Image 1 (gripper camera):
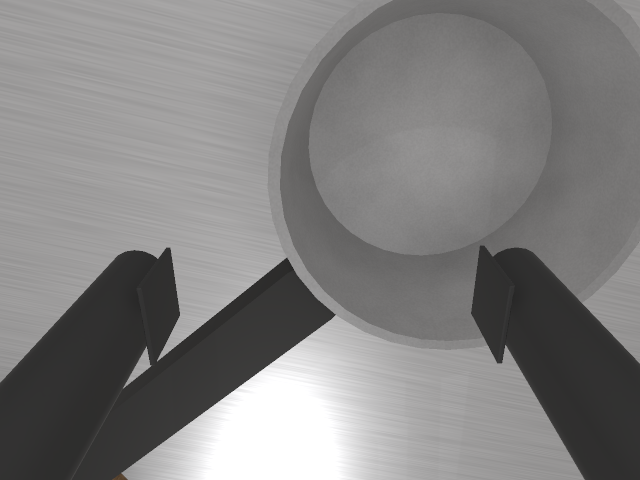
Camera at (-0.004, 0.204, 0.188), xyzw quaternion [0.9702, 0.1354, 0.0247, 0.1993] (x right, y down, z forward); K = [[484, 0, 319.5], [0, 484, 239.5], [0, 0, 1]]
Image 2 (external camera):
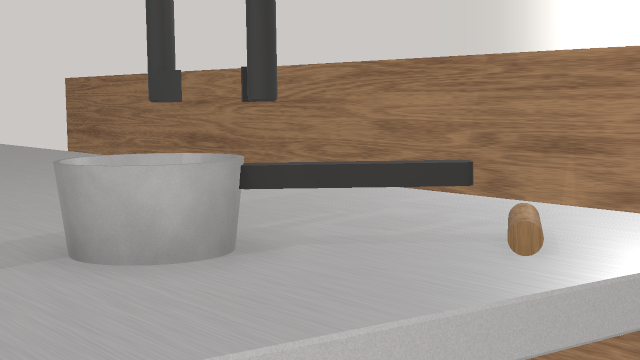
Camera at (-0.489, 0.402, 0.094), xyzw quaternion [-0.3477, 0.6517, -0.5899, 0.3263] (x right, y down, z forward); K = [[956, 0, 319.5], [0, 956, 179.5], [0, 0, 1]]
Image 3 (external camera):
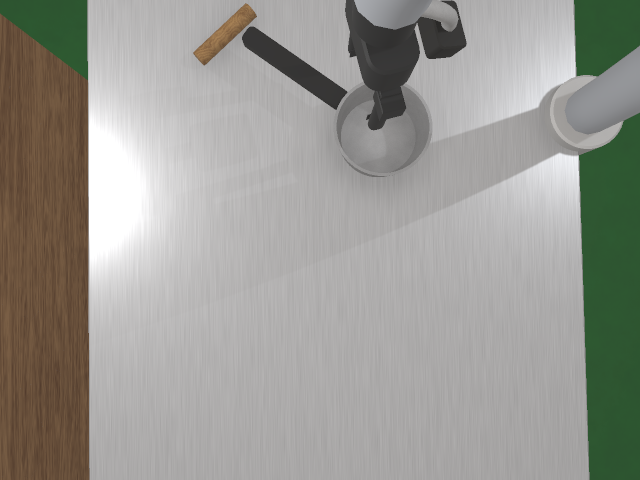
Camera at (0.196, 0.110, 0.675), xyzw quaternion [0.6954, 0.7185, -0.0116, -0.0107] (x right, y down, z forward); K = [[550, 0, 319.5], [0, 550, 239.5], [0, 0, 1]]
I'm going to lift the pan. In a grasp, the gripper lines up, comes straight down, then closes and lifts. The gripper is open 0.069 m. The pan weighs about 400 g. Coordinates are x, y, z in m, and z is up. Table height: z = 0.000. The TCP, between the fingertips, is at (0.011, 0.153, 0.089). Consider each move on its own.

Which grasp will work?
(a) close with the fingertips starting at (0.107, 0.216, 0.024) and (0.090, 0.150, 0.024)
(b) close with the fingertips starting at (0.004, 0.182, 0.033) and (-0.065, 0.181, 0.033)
(b)

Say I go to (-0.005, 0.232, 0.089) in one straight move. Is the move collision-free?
Yes.

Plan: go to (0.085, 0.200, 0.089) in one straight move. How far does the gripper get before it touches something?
All the way
